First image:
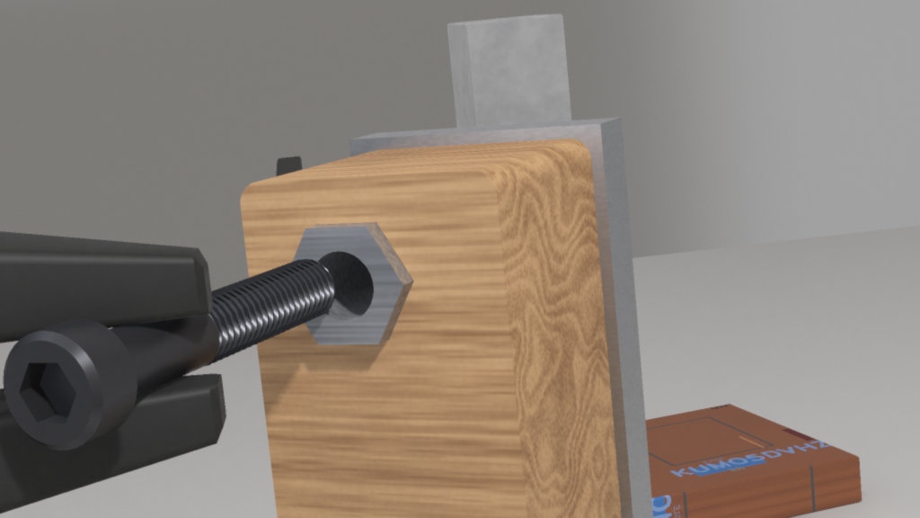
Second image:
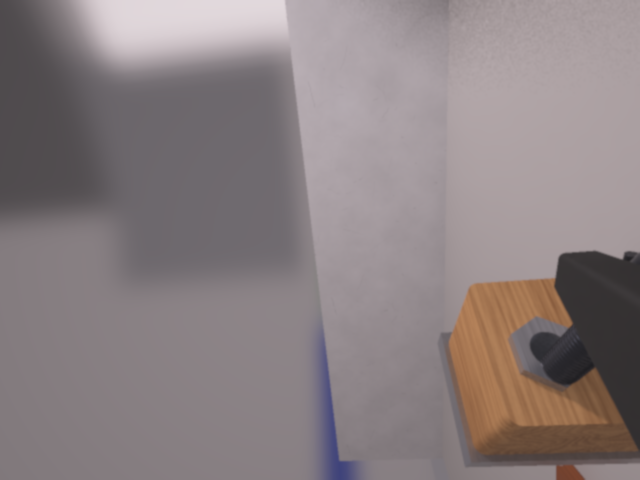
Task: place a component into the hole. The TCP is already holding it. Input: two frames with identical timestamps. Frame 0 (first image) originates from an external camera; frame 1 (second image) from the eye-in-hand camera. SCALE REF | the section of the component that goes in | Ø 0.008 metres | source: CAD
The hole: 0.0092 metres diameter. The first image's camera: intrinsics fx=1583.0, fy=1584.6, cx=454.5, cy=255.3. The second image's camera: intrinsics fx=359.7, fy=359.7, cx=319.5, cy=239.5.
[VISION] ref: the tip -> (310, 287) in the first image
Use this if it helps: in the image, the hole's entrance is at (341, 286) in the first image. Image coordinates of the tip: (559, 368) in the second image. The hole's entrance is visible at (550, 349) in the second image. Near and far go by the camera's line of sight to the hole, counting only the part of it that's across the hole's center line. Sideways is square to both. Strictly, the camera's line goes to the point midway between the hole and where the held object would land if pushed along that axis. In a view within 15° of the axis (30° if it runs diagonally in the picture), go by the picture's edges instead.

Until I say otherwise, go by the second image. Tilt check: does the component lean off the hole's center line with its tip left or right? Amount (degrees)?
0°
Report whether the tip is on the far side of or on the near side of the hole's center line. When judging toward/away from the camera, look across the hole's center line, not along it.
near side
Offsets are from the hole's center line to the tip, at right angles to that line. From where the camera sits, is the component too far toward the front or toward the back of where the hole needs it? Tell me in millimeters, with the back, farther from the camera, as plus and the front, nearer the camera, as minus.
-2.7 mm
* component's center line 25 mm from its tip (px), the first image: (205, 329)
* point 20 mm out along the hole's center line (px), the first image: (262, 319)
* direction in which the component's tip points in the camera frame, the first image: [0.41, -0.18, 0.90]
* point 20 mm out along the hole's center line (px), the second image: (588, 309)
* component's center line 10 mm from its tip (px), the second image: (577, 351)
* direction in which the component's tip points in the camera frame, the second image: [0.12, 0.63, 0.76]
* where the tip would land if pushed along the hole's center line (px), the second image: (559, 368)
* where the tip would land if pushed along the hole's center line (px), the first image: (310, 287)
